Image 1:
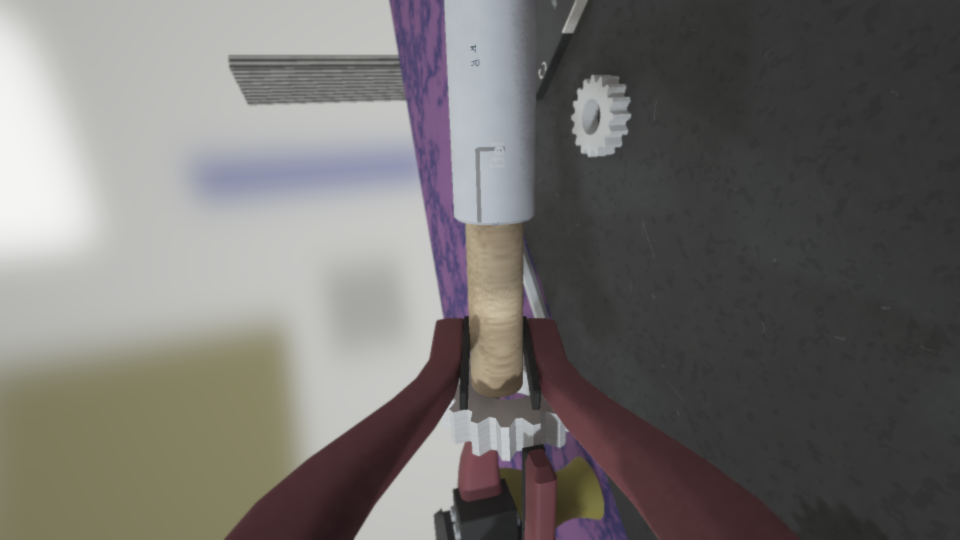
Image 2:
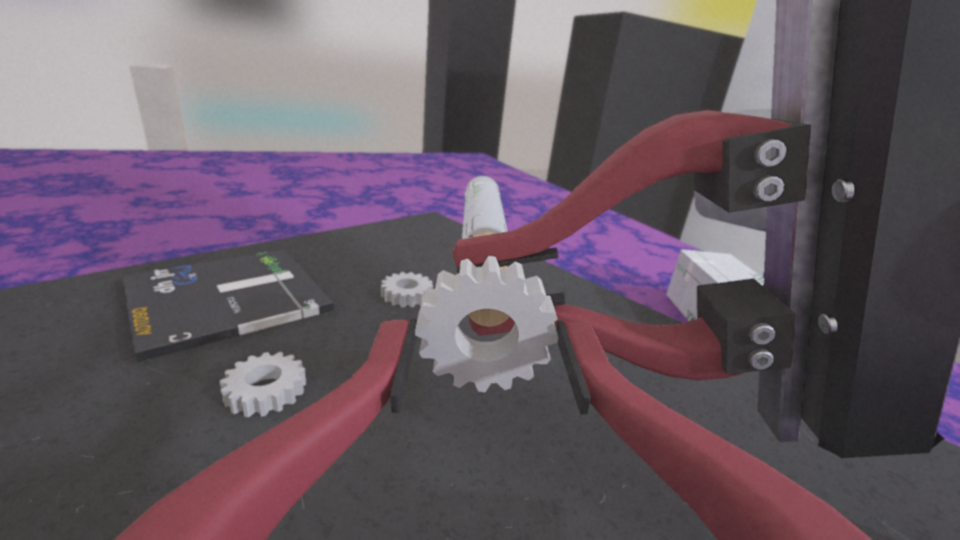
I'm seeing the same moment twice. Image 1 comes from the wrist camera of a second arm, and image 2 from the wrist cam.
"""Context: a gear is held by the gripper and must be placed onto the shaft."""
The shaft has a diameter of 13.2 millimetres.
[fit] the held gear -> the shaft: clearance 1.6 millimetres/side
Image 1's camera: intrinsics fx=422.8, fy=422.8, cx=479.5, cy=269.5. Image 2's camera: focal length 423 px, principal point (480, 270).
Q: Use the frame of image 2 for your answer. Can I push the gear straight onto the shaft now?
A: Not yet. Move the gear 3.3 mm nearer to the camera. Then slide it straight on.
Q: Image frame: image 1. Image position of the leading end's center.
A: (508, 380)
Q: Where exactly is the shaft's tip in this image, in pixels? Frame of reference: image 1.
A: (497, 382)
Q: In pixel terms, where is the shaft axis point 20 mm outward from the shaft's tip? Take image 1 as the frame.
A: (498, 446)
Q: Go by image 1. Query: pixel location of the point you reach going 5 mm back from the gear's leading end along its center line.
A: (509, 397)
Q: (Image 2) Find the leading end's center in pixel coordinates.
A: (486, 317)
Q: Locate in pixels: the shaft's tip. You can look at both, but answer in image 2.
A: (489, 305)
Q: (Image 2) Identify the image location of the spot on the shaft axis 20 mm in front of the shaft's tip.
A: (492, 347)
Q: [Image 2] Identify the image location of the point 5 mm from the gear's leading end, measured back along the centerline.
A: (486, 327)
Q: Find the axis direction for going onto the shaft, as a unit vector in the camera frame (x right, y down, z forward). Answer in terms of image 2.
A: [-0.01, -0.41, 0.91]
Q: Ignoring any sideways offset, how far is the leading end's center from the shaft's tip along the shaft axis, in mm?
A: 0.6 mm
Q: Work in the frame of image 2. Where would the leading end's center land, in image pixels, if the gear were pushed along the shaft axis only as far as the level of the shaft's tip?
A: (486, 316)
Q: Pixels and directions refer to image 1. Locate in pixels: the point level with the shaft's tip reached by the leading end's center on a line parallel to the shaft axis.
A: (508, 378)
